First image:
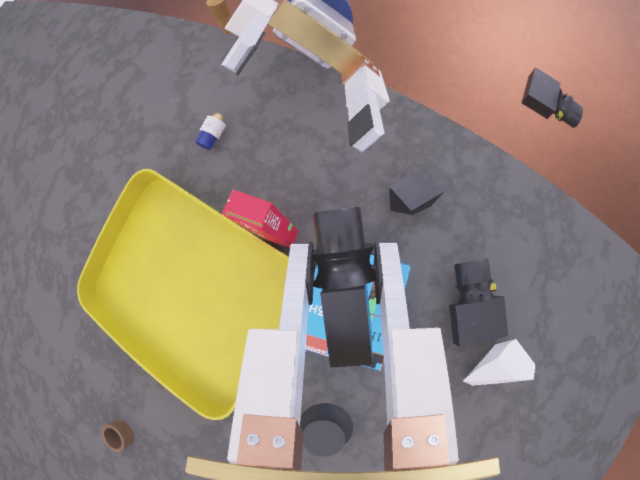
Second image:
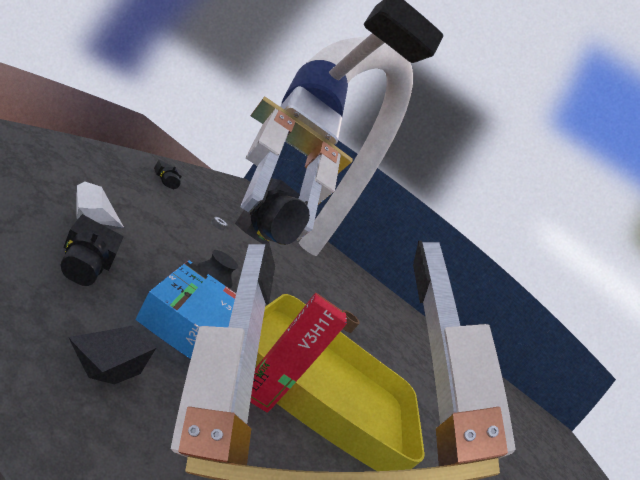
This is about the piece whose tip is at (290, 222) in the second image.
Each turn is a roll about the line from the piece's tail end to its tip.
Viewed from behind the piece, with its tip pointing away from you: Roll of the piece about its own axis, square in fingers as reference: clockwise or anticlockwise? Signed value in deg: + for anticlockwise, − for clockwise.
+4

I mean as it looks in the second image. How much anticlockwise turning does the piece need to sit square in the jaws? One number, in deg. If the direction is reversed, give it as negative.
+4

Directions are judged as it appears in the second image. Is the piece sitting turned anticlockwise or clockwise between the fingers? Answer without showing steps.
Clockwise

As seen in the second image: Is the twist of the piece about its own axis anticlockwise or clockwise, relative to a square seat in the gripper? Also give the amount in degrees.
Clockwise, 4 degrees
